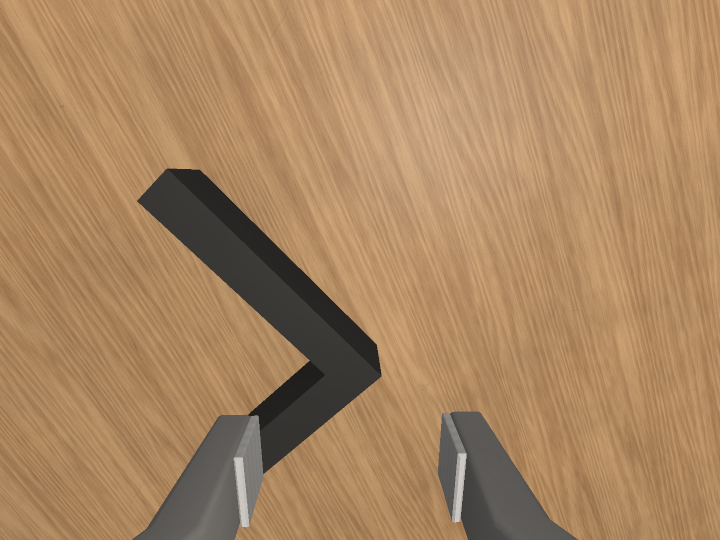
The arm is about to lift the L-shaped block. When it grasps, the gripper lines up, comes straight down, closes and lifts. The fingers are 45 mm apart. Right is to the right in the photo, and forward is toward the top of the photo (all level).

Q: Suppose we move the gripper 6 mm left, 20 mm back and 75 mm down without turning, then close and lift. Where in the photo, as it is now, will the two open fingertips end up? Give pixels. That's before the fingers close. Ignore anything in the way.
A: [290, 365] and [386, 364]

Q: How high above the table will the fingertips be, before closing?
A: 19 mm

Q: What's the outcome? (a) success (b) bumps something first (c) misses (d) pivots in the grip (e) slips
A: a
